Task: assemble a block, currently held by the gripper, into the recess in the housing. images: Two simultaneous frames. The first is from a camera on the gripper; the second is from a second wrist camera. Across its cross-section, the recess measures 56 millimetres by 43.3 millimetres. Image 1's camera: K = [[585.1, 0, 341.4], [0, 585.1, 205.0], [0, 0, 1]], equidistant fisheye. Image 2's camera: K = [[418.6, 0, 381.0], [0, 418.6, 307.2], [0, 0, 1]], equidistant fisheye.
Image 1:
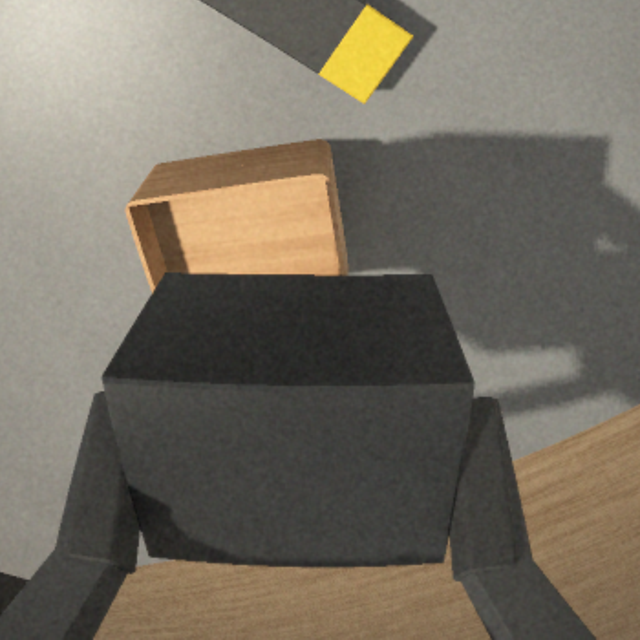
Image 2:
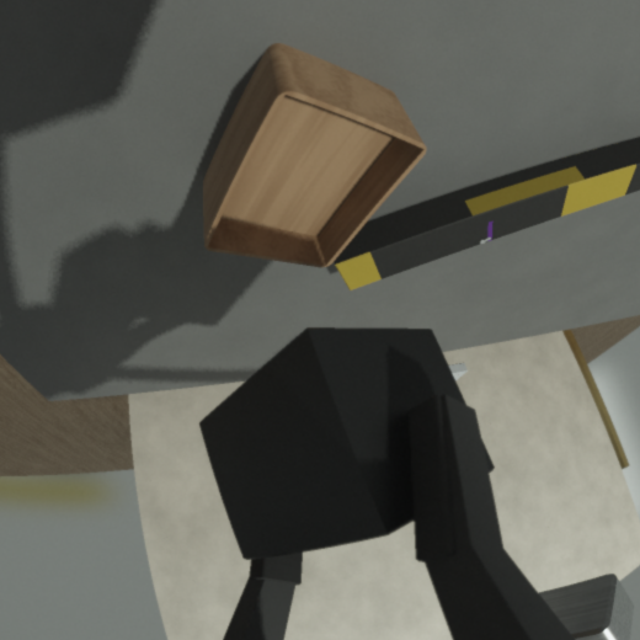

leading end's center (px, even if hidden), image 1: (299, 361)
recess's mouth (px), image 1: (239, 261)
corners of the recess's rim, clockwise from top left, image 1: (128, 206), (324, 178), (346, 310), (169, 329)
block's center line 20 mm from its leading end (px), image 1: (294, 417)
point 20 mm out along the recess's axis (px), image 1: (229, 300)
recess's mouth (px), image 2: (309, 197)
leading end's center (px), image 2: (309, 377)
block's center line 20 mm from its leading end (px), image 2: (335, 450)
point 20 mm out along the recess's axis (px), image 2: (322, 251)
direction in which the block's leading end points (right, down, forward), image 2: [-0.37, -0.86, 0.36]
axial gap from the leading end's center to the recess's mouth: 47 mm
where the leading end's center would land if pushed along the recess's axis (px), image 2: (280, 239)
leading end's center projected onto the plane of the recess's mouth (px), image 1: (305, 253)
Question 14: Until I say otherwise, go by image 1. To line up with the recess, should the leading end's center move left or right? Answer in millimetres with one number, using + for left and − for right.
+18
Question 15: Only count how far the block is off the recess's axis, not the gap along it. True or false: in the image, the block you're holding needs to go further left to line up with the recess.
True
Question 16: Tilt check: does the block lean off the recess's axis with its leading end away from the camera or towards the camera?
away
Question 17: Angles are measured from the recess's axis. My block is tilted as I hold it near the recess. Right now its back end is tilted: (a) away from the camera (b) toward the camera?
b
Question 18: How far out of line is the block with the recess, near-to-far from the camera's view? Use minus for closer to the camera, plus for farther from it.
-6 mm
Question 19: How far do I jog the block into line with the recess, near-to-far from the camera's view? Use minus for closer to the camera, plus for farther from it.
+6 mm
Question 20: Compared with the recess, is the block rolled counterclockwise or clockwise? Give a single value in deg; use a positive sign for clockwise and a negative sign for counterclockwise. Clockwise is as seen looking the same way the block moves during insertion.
+9
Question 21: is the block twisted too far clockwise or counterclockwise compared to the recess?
clockwise
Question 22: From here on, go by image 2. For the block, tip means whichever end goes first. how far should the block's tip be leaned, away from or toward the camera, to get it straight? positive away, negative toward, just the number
+5°
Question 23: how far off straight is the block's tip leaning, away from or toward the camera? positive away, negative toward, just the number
-5°
